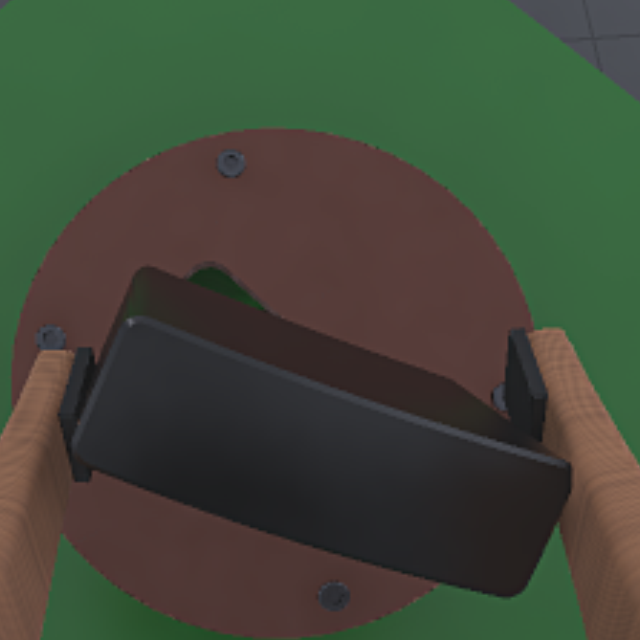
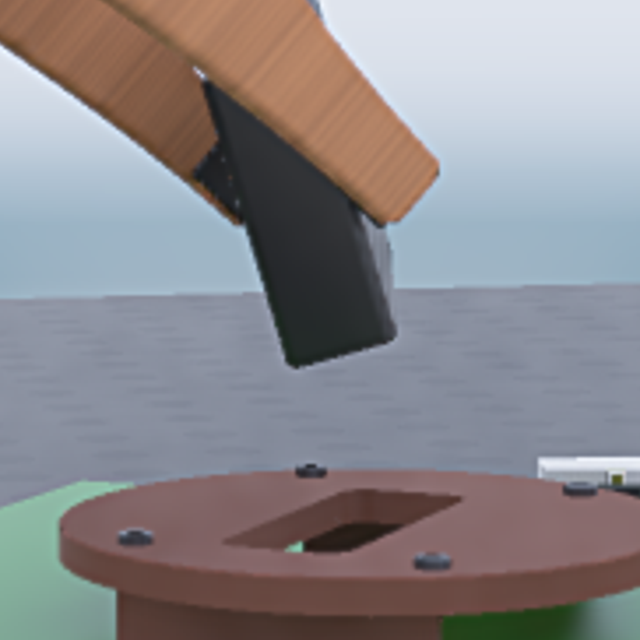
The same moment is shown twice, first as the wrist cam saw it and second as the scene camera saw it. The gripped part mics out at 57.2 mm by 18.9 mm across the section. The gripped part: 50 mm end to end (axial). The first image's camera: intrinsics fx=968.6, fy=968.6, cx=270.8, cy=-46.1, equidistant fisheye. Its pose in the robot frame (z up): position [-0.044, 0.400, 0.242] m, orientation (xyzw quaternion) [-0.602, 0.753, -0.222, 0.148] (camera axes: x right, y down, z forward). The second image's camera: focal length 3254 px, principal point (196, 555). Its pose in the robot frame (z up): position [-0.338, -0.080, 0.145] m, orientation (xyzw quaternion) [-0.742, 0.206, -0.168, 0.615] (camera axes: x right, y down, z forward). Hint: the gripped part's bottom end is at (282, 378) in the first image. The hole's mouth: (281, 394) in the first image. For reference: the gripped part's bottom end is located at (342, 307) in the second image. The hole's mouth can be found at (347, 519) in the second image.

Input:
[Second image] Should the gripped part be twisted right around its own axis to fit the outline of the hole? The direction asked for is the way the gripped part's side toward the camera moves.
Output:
No

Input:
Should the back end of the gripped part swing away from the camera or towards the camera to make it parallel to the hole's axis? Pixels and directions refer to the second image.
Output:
Away

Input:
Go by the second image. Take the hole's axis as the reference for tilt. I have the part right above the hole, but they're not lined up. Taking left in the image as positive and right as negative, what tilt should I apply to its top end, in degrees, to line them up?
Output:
-16.3°

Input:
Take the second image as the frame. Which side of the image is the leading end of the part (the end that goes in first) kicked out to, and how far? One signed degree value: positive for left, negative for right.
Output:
-16.3°

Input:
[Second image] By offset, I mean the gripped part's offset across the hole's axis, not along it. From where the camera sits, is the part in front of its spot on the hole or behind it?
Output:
behind

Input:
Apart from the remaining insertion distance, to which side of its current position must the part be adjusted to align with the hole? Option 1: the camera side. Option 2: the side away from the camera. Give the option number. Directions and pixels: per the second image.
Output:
1

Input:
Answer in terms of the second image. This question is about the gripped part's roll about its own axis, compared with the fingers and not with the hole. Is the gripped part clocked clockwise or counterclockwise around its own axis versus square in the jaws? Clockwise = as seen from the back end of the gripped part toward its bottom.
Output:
Clockwise
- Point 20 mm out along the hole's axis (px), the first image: (288, 385)
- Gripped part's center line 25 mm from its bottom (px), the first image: (304, 418)
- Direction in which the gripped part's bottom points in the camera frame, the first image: [-0.11, 0.21, 0.97]
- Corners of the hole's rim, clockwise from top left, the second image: (211, 544), (351, 487), (473, 496), (343, 555)
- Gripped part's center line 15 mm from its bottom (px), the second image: (317, 226)
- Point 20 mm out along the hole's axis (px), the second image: (348, 405)
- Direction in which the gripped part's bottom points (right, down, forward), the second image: [0.29, 0.90, 0.33]
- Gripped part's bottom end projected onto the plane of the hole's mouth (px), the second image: (341, 517)
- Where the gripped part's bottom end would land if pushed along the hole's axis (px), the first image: (272, 396)

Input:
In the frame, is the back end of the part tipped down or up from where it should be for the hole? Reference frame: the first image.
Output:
down

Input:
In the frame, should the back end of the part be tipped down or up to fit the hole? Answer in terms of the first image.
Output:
up
